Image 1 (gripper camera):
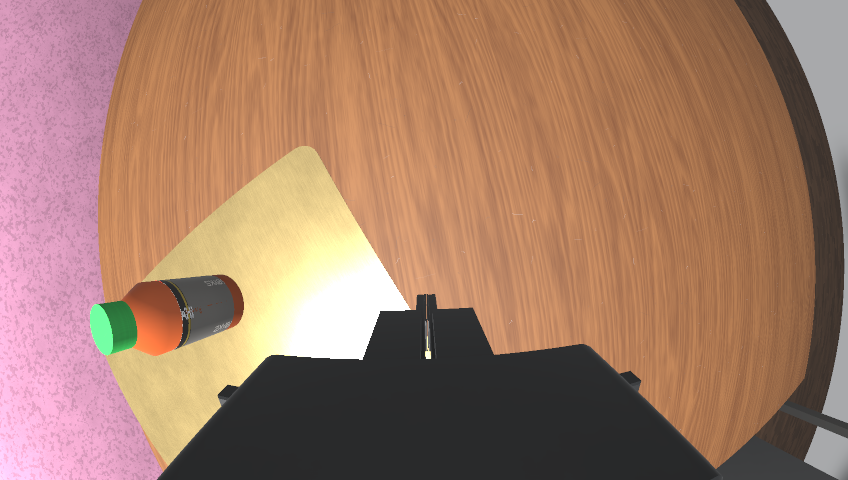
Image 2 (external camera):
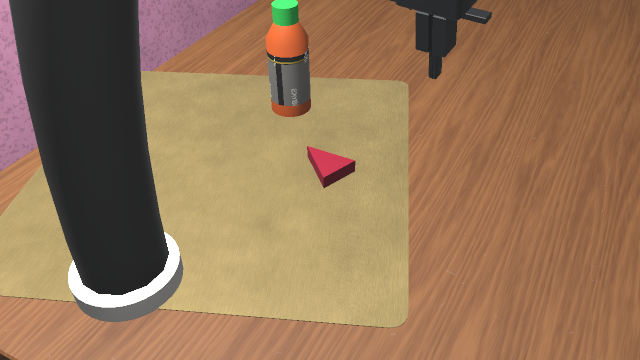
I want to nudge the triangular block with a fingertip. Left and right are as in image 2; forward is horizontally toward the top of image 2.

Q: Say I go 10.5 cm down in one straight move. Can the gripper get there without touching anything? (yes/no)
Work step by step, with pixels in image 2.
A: Path of the gripper's tip: (435, 75) to (425, 161)
Height above the table: 8.9 cm to -1.6 cm
After 8.8 cm, a finger hits the table at (423, 152).
Answer: no
